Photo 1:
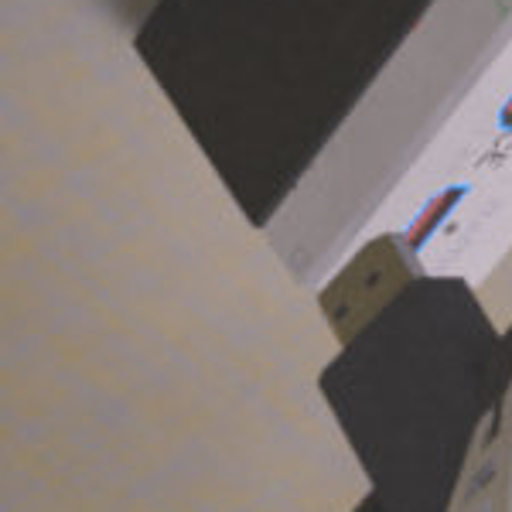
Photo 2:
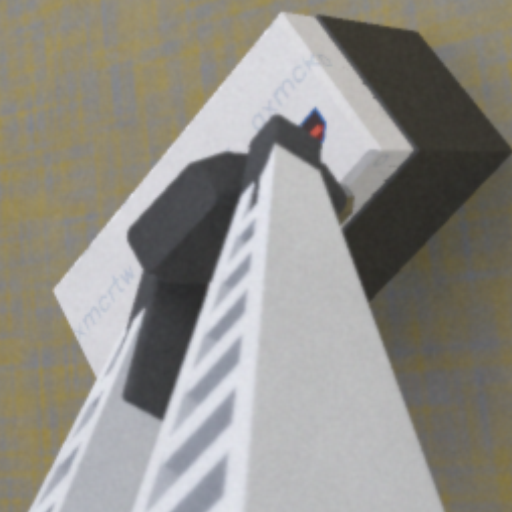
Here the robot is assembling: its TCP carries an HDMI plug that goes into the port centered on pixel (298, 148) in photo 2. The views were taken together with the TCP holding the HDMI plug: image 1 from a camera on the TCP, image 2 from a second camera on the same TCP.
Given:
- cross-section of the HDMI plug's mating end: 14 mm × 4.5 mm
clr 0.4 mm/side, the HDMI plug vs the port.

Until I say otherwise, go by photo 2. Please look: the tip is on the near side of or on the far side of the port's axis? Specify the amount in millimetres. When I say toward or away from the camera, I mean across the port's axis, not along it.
11.6 mm to the near side
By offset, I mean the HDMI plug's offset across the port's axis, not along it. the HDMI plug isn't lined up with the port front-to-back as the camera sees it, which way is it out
forward, toward the camera
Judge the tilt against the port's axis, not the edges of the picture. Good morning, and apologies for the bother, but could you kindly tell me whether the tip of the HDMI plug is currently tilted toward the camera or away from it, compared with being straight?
Away
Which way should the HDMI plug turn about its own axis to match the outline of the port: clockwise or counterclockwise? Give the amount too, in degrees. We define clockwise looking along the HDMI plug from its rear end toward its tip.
0°
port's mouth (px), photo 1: (423, 226)
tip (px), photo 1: (354, 267)
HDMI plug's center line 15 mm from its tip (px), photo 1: (412, 368)
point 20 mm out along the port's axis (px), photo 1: (505, 339)
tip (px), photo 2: (327, 221)
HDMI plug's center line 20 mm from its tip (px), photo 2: (255, 219)
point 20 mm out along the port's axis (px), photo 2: (224, 147)
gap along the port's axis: 7.1 mm
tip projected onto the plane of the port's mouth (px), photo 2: (351, 220)
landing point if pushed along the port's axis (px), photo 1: (325, 225)
